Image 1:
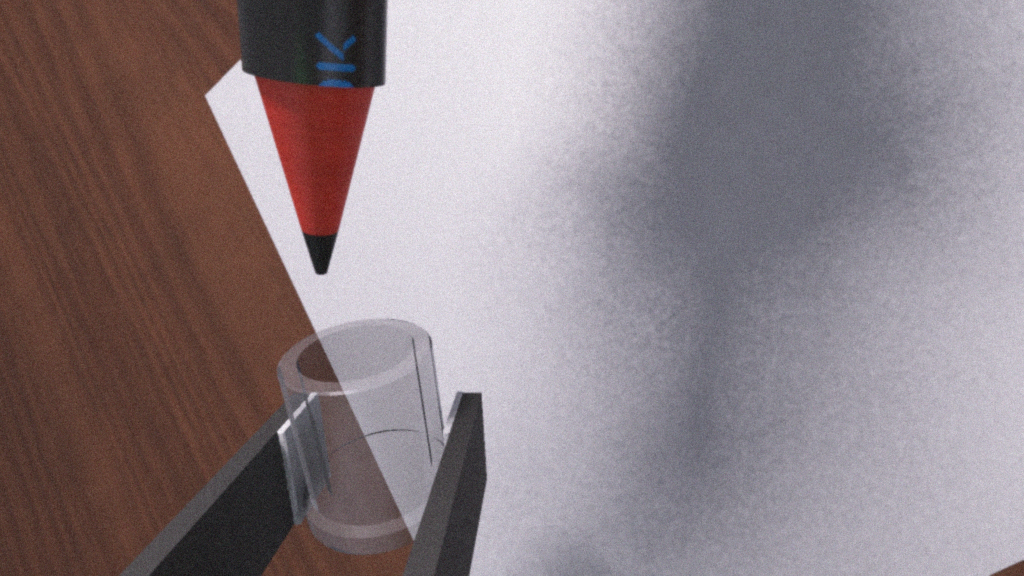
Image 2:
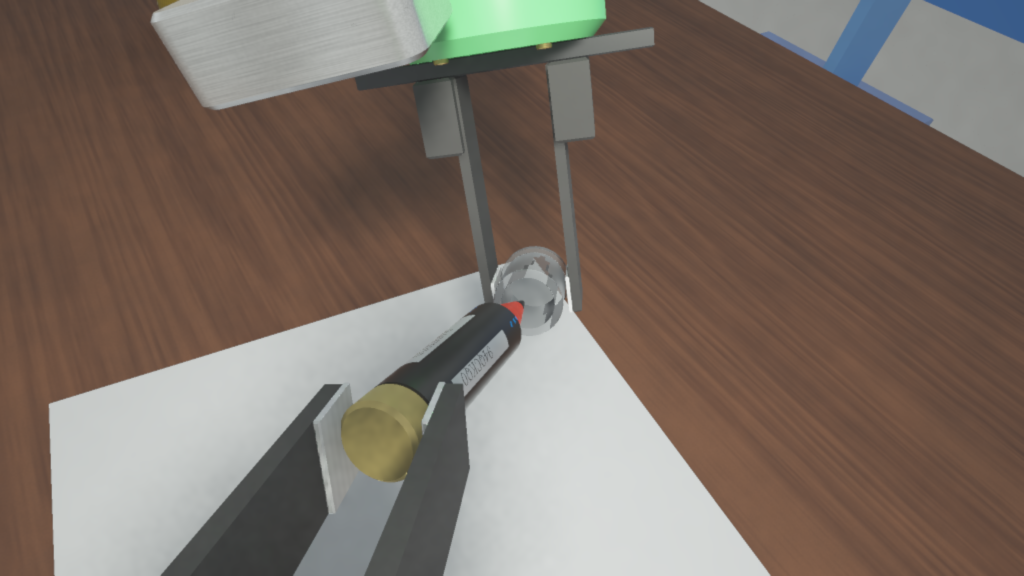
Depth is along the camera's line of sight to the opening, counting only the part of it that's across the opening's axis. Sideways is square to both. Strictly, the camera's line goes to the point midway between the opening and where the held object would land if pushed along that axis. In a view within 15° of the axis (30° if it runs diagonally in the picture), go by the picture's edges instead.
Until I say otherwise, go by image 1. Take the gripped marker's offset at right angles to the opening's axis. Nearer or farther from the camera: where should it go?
farther

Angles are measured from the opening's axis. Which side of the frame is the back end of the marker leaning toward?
Right

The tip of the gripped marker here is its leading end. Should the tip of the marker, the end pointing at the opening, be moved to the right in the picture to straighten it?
Yes

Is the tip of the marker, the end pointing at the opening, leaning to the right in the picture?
No

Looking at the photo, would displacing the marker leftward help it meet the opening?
No

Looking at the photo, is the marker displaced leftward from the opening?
Yes

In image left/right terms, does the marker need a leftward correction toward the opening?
No

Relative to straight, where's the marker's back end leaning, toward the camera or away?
It's leaning toward the camera.

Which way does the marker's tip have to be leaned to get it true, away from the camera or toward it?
Toward

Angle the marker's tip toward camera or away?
toward
